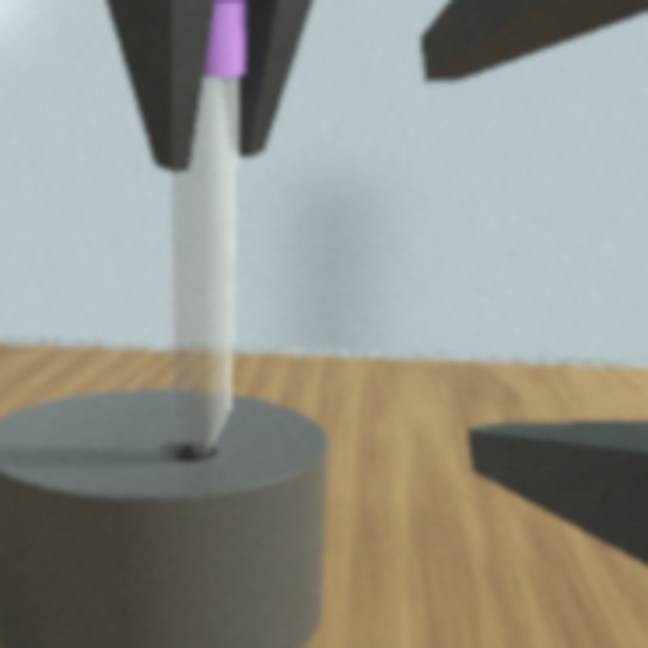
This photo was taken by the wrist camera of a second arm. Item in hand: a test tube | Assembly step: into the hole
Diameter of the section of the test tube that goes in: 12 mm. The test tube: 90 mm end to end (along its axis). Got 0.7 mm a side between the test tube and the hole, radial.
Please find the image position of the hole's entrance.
[185, 451]
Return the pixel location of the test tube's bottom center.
[201, 452]
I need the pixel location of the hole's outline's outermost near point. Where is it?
[185, 462]
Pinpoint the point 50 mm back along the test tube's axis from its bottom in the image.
[202, 224]
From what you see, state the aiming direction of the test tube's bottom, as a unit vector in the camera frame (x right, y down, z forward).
[0.01, 0.90, 0.43]
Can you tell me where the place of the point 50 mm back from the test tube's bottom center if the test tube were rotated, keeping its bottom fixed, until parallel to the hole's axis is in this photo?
[202, 215]
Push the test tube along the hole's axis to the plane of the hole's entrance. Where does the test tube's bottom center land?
[201, 458]
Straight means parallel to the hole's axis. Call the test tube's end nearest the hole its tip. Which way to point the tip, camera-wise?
Toward the camera.
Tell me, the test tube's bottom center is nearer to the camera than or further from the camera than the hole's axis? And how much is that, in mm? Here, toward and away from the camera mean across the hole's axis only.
Unclear from this view: probably between 9.0 mm nearer and 2.0 mm further. A closer look or another angle would help.
